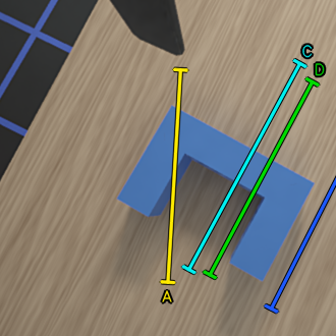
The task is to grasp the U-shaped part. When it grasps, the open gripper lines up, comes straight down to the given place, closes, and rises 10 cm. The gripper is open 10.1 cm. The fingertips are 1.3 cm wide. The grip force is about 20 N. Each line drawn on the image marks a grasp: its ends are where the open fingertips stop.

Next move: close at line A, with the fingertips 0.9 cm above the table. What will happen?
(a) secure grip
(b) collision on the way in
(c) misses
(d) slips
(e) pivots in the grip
a
